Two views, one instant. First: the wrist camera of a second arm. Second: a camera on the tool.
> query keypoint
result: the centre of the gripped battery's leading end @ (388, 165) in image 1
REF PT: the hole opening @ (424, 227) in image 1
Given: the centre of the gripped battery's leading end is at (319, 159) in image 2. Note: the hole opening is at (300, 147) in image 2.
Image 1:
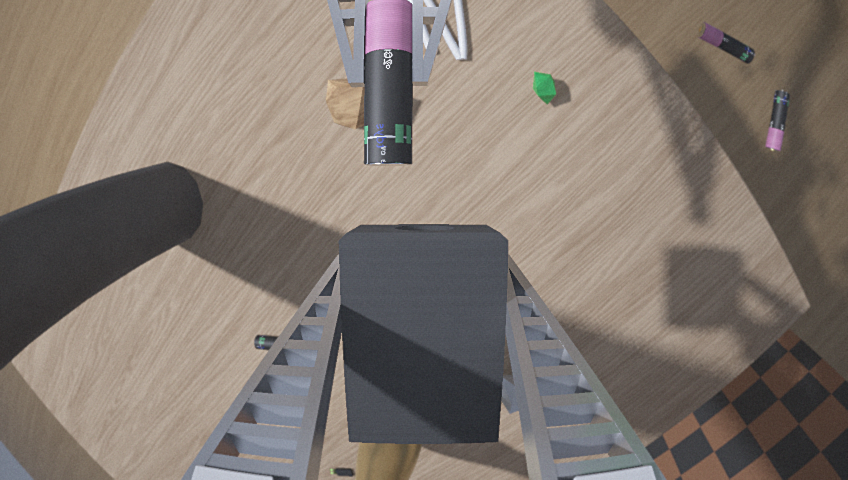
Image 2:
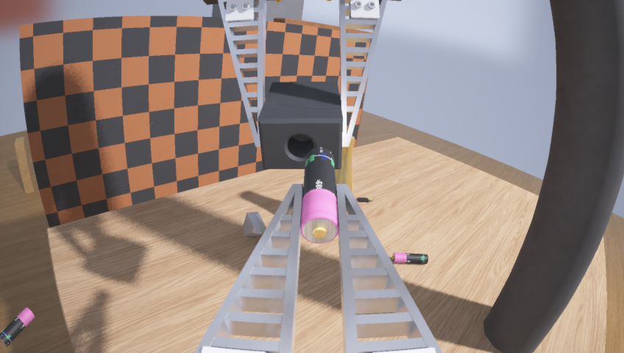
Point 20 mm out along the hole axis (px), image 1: (424, 161)
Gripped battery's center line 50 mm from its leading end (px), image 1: (389, 5)
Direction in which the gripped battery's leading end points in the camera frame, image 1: [0.00, 0.99, 0.10]
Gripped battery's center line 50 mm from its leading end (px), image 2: (319, 231)
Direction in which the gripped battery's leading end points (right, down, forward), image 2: [0.02, -0.56, 0.83]
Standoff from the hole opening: 18.8 mm
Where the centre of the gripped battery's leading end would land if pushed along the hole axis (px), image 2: (319, 141)
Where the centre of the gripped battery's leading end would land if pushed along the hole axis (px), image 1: (388, 229)
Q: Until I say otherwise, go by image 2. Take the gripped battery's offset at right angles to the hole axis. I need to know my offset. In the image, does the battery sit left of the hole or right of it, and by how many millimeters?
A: Right of it, 10.3 mm
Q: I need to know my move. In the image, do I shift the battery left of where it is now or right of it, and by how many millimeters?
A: Left of it, 10.3 mm
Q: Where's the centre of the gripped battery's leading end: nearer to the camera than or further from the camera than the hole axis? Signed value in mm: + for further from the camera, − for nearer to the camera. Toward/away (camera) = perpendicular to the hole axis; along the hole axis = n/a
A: -4.6
